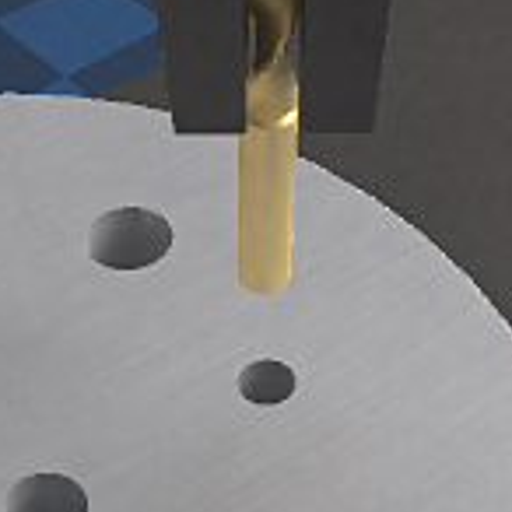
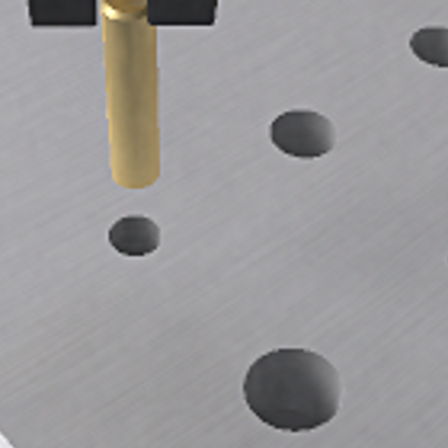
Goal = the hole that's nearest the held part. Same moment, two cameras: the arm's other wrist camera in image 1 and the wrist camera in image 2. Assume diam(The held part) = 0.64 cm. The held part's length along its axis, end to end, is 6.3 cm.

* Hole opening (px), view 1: (266, 382)
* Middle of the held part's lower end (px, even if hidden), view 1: (263, 277)
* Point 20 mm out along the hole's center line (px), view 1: (264, 276)
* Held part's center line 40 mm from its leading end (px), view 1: (270, 17)
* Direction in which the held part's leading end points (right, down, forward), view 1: [-0.04, 0.78, 0.63]
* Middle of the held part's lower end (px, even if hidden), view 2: (136, 175)
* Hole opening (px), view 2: (135, 235)
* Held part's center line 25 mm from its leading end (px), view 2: (129, 22)
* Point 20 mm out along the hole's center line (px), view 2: (134, 139)
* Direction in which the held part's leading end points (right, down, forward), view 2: [0.02, 0.84, 0.54]
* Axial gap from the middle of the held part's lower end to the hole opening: 16 mm
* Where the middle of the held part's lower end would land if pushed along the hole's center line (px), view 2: (136, 253)
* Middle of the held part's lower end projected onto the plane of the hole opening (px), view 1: (265, 363)

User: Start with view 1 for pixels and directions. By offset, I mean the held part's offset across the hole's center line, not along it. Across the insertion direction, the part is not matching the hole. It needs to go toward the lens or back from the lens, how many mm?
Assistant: Toward the lens, 3 mm.

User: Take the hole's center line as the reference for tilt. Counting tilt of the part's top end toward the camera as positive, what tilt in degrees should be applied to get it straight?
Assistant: -3°

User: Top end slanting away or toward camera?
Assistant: toward
